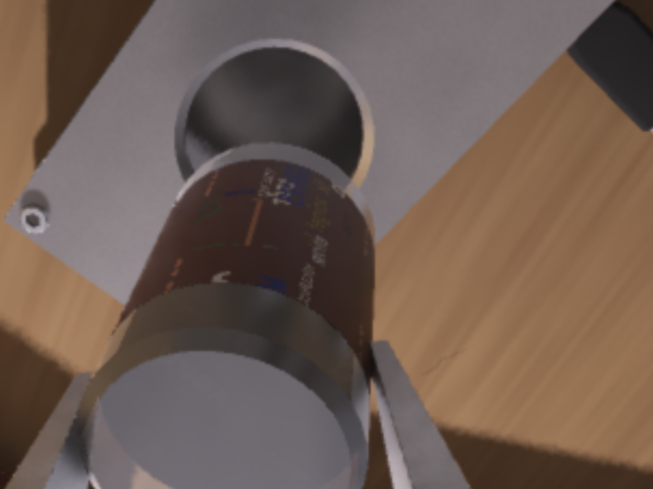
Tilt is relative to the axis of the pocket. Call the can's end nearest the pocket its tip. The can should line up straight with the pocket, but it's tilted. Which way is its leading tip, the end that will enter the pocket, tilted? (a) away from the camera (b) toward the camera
b

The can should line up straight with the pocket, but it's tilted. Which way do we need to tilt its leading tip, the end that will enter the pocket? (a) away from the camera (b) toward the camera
a

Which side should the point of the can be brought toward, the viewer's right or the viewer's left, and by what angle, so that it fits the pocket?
The viewer's left, 5°

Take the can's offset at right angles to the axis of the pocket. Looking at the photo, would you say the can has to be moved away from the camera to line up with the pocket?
No

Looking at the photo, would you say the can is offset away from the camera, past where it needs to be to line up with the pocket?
Yes

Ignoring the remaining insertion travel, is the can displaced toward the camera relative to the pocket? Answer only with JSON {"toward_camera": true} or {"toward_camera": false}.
{"toward_camera": false}
